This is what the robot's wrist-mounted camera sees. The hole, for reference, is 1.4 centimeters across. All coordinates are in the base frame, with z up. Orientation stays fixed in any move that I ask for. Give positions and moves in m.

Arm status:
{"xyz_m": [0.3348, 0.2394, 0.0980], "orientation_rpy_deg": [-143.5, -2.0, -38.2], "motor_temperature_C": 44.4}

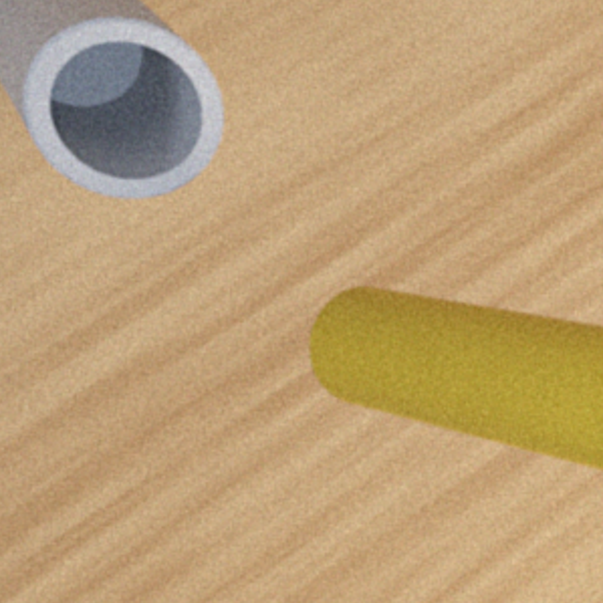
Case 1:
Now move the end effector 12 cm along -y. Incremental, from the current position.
[0.0000, -0.1200, 0.0000]
